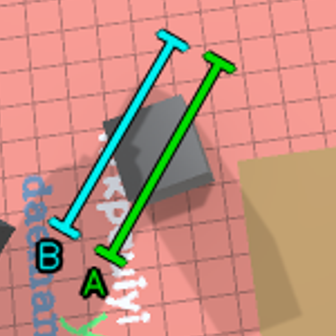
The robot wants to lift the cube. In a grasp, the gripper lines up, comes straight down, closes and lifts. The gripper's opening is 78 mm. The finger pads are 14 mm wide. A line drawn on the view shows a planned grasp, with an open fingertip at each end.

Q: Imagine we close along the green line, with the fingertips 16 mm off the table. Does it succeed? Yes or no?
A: Yes
